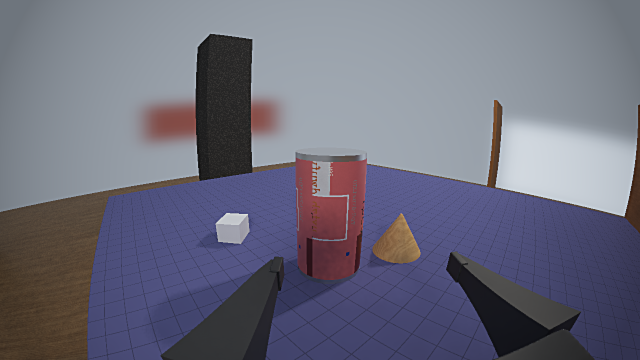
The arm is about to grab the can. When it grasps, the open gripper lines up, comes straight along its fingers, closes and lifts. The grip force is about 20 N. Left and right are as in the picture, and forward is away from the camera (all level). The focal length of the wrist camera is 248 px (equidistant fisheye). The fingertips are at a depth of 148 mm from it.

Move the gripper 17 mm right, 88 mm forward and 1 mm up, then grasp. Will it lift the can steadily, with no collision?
No.
